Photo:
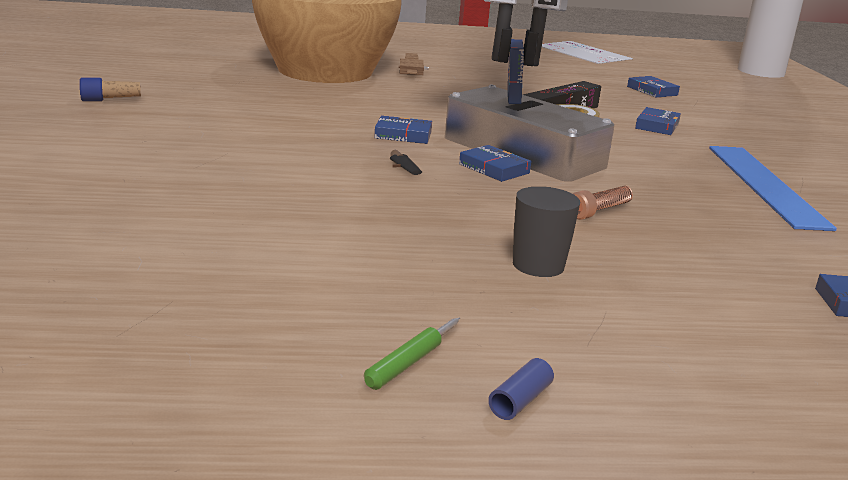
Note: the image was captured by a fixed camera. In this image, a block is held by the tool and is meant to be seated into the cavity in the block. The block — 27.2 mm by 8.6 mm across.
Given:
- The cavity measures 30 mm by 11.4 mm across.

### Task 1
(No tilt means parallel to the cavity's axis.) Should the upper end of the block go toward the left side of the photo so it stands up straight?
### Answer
No
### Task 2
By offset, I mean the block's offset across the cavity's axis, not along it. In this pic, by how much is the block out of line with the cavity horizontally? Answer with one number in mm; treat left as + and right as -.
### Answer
+7.4 mm
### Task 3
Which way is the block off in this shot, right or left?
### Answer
It's off to the left.
